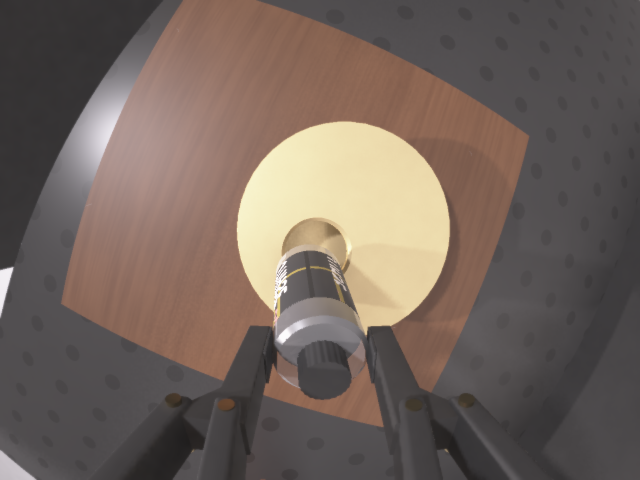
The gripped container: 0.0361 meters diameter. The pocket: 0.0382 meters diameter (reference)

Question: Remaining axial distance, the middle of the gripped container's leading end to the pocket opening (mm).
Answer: Can't tell exactly when looking along the axis: about 1 to 22 mm. A look from the side would settle it.

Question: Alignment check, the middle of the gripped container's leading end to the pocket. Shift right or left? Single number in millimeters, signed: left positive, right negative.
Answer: -6

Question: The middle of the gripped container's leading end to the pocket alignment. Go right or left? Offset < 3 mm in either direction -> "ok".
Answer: Right
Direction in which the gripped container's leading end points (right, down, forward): [-0.09, -0.33, 0.94]
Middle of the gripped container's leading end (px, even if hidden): (308, 273)
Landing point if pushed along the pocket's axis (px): (306, 269)

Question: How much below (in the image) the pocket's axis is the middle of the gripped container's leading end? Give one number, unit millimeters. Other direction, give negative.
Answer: 10

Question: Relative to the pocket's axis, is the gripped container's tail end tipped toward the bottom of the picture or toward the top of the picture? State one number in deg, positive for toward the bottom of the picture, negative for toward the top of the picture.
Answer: 15

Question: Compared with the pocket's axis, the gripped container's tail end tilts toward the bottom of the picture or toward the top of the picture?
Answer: Down
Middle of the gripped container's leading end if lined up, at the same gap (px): (319, 255)
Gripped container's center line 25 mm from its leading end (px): (311, 294)
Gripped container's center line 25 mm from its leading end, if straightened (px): (312, 282)

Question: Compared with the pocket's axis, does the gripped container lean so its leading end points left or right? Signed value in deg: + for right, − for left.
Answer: 1
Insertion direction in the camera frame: [-0.12, -0.08, 0.99]
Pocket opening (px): (317, 252)
